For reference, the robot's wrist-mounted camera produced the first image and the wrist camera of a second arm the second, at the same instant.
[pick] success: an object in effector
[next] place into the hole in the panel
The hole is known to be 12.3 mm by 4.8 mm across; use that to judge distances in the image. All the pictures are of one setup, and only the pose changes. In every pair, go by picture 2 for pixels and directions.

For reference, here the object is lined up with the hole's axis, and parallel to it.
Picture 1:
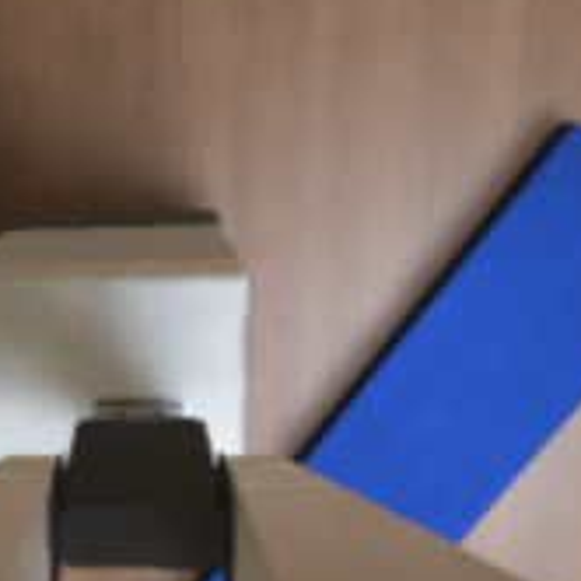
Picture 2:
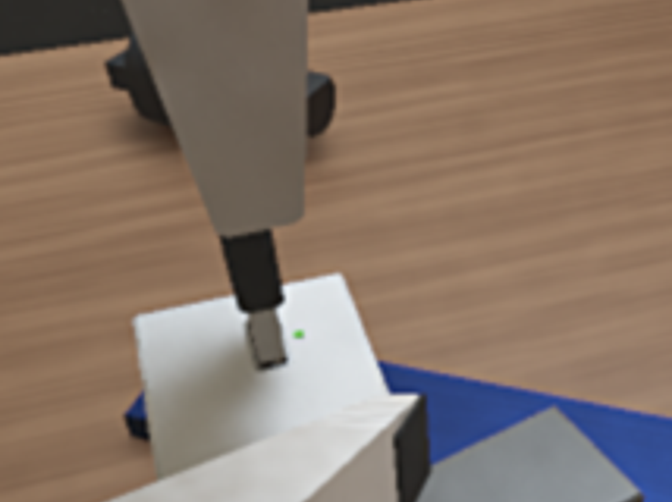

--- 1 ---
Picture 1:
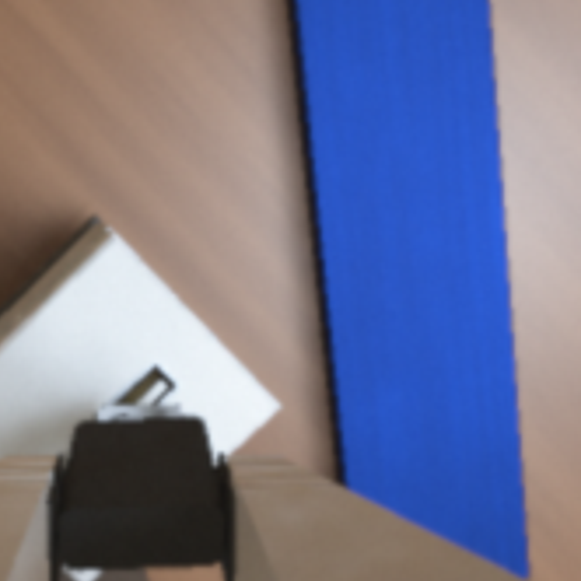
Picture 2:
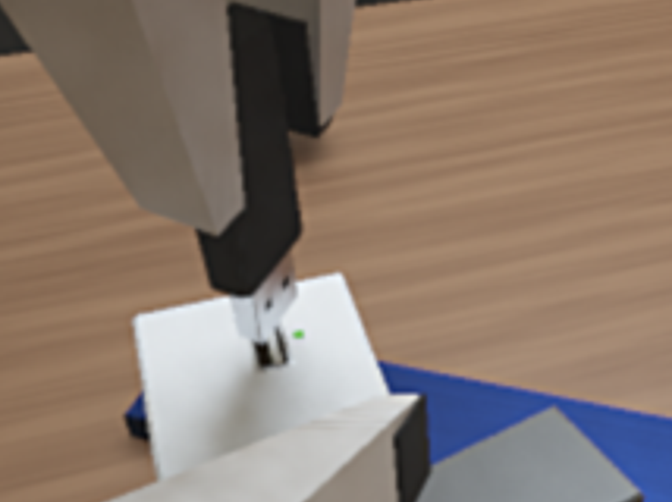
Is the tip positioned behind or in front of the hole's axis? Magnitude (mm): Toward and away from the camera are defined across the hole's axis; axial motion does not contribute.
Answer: 0.9 mm in front

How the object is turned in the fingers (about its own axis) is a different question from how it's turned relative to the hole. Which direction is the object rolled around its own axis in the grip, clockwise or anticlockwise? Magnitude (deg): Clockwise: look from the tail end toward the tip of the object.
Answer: 2° anticlockwise

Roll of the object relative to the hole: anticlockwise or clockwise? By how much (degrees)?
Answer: 41° clockwise

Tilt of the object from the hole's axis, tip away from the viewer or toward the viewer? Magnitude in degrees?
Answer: 6° away
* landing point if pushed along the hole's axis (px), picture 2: [275, 344]
